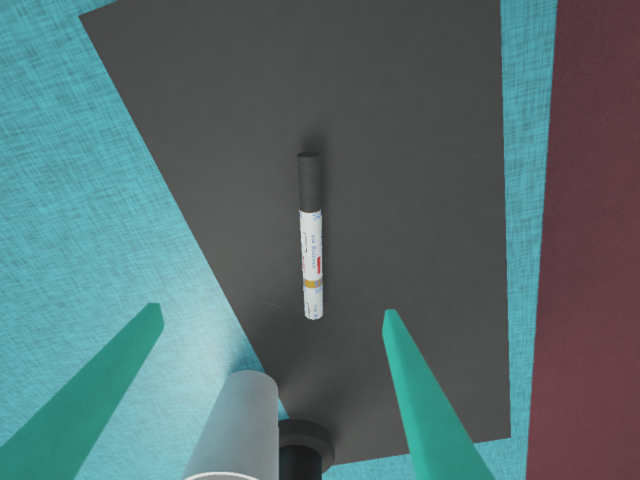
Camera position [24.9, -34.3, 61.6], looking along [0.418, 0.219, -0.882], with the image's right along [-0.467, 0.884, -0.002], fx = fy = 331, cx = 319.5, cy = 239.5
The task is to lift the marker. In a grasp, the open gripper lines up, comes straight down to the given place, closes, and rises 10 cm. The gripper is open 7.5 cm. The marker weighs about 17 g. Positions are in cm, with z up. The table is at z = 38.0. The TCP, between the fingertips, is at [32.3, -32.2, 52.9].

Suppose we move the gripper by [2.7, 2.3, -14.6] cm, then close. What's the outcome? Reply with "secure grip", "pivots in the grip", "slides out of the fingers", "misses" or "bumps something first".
secure grip

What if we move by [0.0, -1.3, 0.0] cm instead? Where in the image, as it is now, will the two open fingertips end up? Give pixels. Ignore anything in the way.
[122, 299] and [350, 306]

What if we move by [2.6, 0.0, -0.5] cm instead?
[149, 352] and [344, 357]

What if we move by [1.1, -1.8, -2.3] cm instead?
[136, 278] and [322, 284]

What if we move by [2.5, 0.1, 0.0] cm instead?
[146, 361] and [349, 366]
